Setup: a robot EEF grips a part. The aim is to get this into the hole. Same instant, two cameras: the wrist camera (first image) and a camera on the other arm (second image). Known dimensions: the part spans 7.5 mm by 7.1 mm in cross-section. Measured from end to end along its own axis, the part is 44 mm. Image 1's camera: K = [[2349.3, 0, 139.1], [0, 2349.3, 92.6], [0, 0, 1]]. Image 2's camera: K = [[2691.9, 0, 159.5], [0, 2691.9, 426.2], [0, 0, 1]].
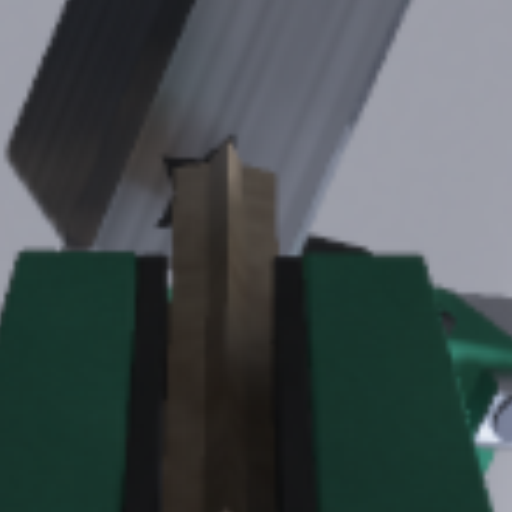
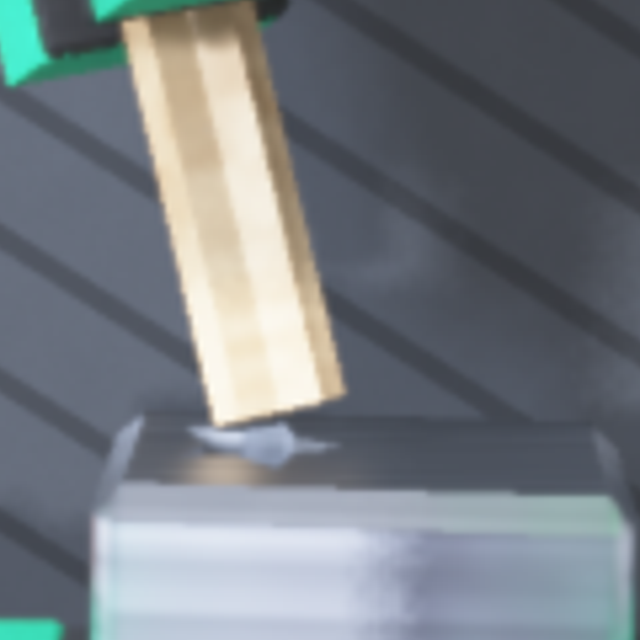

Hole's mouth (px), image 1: [208, 191]
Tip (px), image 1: [224, 184]
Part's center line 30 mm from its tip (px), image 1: [223, 420]
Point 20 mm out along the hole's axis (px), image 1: [301, 297]
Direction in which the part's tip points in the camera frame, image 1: [0.03, -0.46, 0.89]
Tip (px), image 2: [280, 409]
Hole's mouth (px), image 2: [254, 444]
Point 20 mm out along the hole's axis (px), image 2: [260, 91]
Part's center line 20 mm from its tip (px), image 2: [199, 63]
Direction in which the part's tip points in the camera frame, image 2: [0.23, 0.97, 0.00]
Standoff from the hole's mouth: 2 mm
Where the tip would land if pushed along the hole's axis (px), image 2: [279, 445]
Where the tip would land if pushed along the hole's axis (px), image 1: [215, 174]
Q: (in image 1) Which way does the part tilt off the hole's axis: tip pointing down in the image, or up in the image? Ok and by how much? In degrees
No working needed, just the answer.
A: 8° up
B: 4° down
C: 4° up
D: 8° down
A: A
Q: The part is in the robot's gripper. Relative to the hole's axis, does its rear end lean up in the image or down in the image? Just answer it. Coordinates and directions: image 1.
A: Down
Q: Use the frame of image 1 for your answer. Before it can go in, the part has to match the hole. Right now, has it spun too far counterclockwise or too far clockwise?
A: counterclockwise
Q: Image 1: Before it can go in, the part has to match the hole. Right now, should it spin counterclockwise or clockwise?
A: clockwise
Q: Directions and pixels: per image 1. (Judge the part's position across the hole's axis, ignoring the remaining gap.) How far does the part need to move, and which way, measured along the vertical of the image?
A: 1 mm toward the bottom
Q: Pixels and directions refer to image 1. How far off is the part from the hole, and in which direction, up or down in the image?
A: 1 mm up
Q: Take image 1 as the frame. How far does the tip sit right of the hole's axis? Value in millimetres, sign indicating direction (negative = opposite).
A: 1
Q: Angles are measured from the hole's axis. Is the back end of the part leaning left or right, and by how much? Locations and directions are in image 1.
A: Left, 18°
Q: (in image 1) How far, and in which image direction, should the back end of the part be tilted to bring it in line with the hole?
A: 18° to the right
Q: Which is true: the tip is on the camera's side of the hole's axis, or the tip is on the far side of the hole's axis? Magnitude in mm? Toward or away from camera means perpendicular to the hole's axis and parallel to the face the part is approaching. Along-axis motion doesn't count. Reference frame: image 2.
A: 0 mm
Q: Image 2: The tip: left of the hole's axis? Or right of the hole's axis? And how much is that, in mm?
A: Right, 1 mm
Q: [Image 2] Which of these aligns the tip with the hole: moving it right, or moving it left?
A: Left
